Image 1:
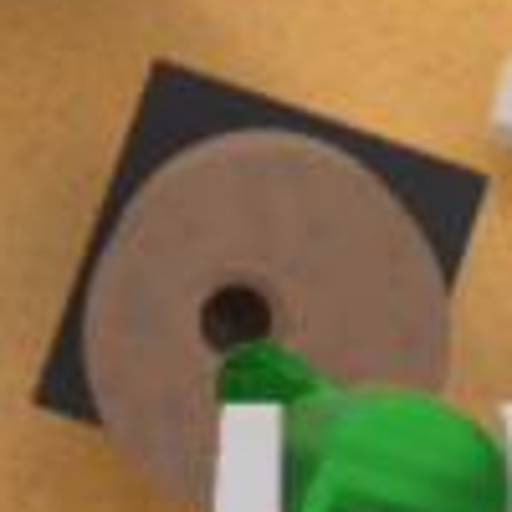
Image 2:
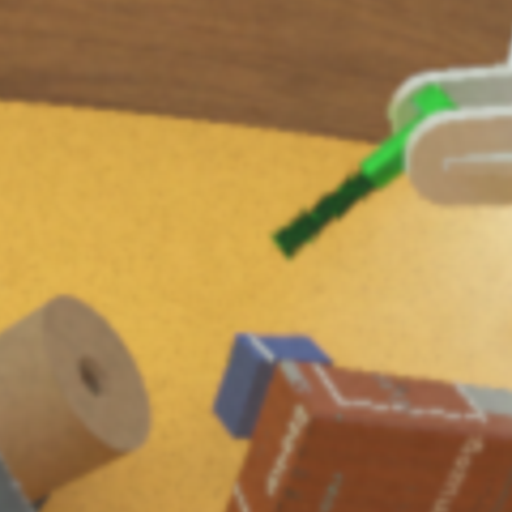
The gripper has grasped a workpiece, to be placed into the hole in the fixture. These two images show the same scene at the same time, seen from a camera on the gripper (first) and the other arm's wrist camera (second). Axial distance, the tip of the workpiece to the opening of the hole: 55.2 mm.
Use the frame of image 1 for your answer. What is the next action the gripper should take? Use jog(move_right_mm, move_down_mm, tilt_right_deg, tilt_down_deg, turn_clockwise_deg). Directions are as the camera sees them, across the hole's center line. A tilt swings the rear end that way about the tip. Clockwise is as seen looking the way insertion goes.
jog(-1.7, 3.5, -10, 0, 0)

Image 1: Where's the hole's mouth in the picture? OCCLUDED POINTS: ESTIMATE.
(235, 323)

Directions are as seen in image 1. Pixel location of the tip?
(257, 384)

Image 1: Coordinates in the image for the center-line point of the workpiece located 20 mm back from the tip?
(307, 430)

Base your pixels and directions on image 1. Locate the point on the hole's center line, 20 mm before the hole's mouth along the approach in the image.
(236, 354)

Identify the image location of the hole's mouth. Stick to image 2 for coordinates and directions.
(95, 378)

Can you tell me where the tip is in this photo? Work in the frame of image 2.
(279, 247)

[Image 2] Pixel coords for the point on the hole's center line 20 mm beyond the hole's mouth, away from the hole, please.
(161, 339)

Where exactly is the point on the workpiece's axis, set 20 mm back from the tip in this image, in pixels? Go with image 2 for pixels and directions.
(351, 191)

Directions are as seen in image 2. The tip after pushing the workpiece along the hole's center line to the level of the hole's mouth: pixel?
(86, 364)

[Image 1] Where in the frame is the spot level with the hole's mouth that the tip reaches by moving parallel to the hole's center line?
(250, 293)

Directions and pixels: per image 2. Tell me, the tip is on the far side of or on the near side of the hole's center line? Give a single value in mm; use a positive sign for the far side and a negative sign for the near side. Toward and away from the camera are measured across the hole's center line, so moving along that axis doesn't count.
-0.3

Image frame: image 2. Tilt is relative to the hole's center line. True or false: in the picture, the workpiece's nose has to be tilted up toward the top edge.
True

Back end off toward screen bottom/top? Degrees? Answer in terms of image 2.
Toward screen top, 6°
